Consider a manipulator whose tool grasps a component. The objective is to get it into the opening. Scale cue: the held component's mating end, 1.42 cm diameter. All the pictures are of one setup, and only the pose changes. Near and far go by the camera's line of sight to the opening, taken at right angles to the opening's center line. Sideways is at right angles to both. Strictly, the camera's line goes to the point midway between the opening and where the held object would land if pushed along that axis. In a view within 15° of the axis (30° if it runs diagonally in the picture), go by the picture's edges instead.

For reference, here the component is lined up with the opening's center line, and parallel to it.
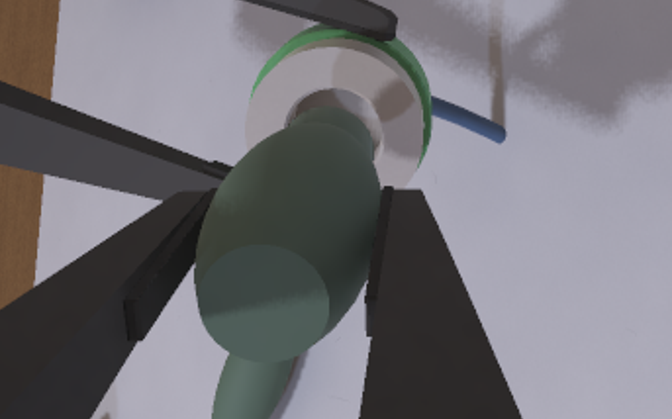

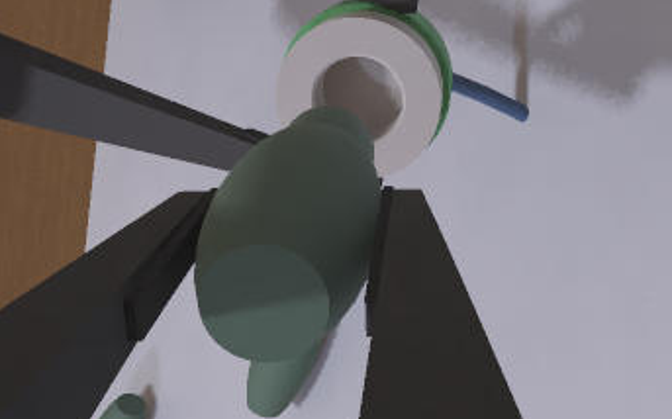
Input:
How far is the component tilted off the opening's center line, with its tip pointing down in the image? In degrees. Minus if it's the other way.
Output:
-0.1

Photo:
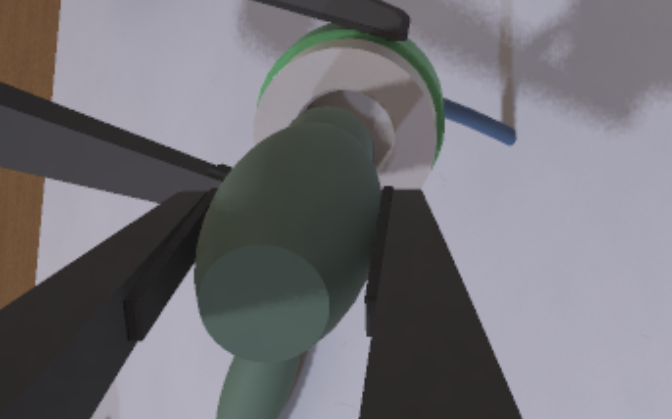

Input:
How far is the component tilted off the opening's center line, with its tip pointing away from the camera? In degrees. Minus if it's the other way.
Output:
0.0

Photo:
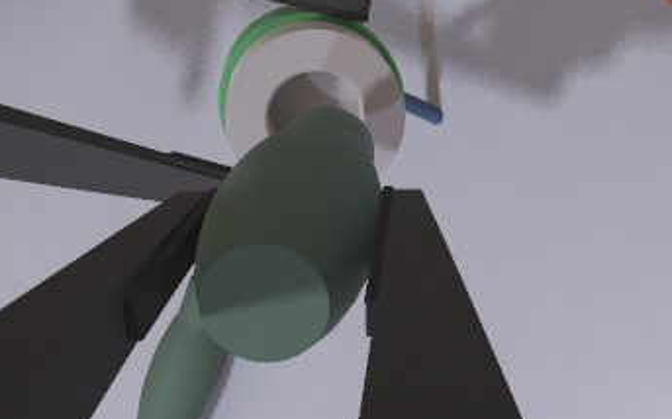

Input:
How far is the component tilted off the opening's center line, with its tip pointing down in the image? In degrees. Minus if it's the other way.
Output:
0.8

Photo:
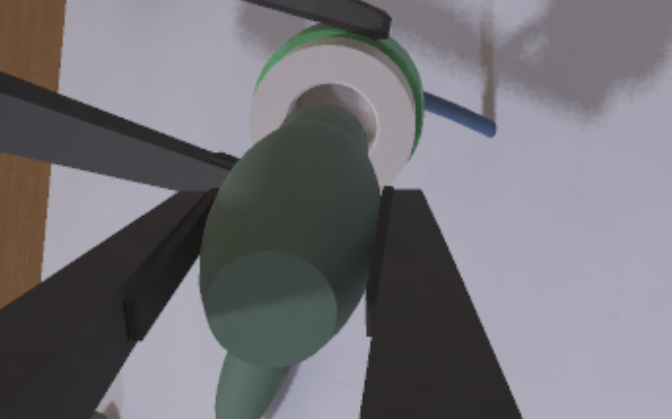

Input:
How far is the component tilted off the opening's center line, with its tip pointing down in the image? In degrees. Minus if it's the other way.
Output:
-1.3

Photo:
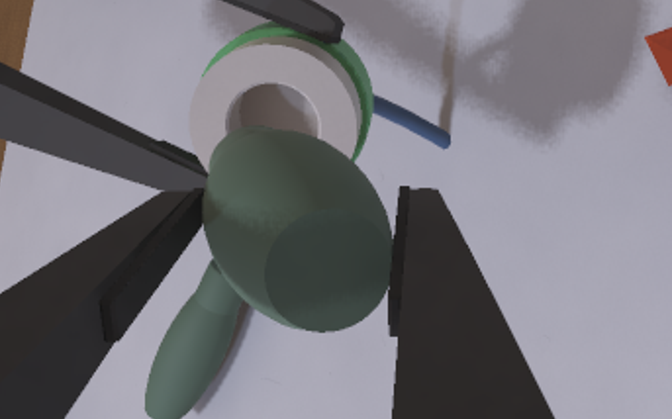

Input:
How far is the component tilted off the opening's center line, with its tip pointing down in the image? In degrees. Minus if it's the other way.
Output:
5.5

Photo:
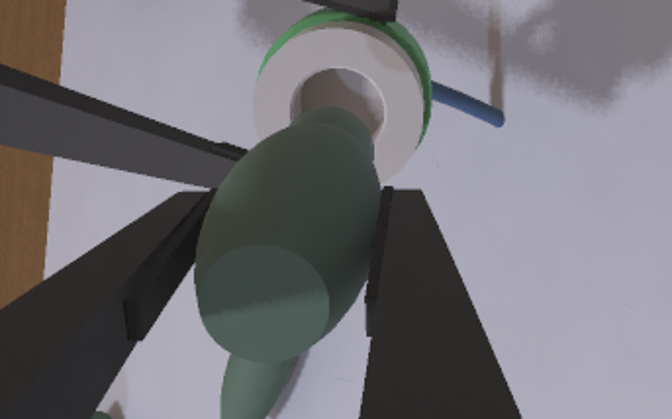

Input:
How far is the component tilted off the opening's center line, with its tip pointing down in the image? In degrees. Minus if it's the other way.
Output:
0.0

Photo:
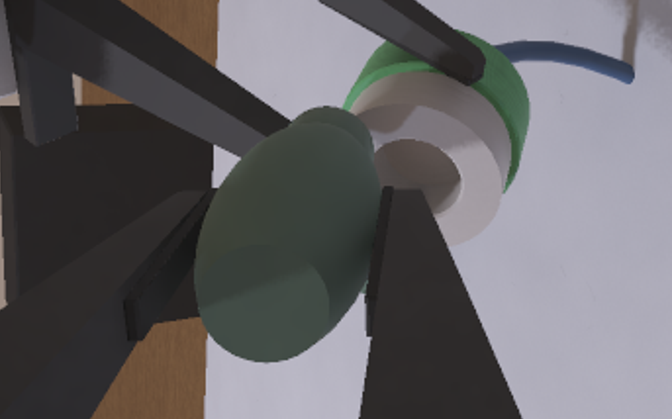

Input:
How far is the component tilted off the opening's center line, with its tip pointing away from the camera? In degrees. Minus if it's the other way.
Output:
23.1
